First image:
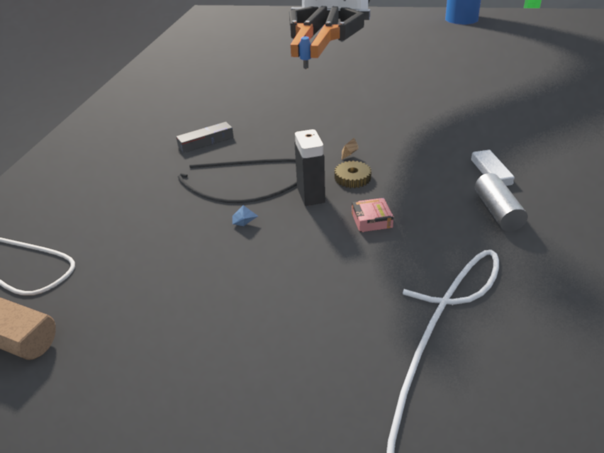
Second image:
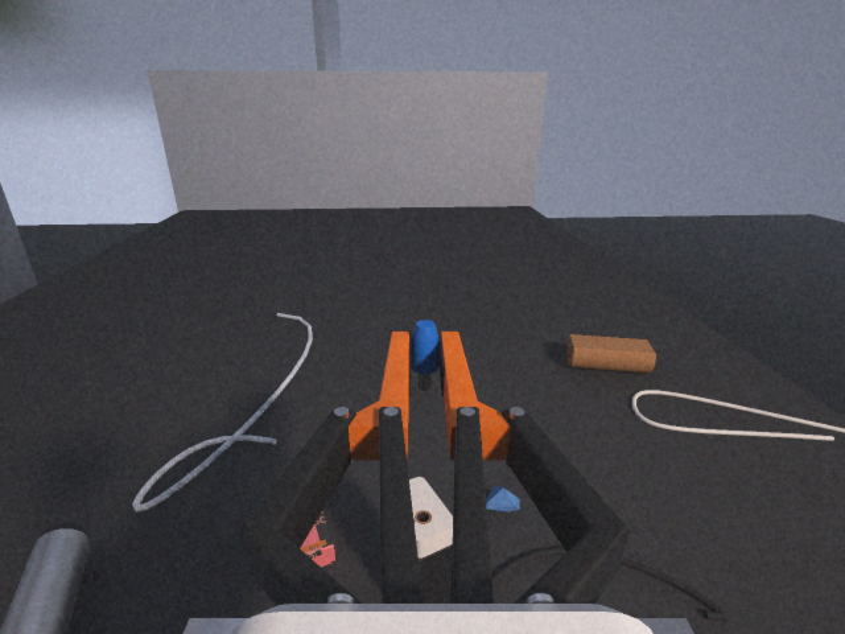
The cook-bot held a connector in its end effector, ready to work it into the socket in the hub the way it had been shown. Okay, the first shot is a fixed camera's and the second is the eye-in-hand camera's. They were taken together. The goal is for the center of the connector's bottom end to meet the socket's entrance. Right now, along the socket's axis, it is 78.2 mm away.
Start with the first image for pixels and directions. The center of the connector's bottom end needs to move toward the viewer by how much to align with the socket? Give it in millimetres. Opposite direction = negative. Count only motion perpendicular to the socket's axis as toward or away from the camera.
-0.1
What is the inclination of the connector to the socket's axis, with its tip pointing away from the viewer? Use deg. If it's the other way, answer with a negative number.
0
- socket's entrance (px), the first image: (308, 135)
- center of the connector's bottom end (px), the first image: (306, 68)
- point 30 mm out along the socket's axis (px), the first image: (307, 111)
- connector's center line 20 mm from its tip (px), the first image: (305, 49)
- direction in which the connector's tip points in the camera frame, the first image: [0.05, 0.79, 0.61]
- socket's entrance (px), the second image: (423, 517)
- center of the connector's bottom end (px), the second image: (424, 388)
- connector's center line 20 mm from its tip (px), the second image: (425, 348)
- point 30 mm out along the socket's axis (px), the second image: (423, 472)
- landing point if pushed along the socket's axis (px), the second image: (423, 517)
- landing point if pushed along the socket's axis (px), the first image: (308, 135)
